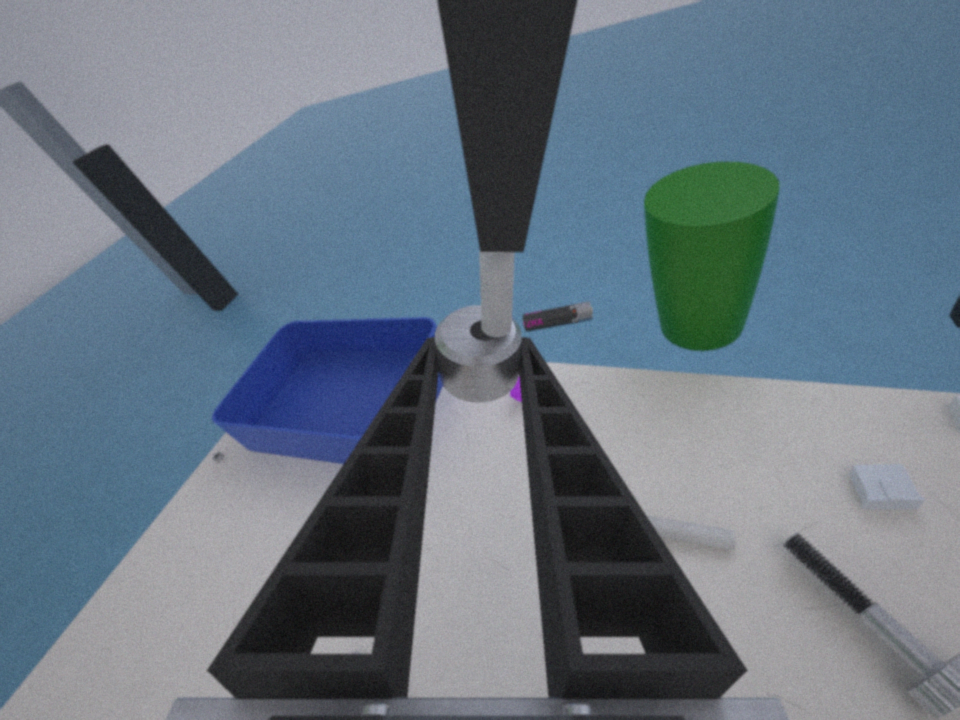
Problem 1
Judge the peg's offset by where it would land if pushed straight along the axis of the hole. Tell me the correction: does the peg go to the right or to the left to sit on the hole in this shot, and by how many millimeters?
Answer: To the left, 4.4 millimeters
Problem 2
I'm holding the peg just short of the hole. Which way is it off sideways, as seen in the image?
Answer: Right.
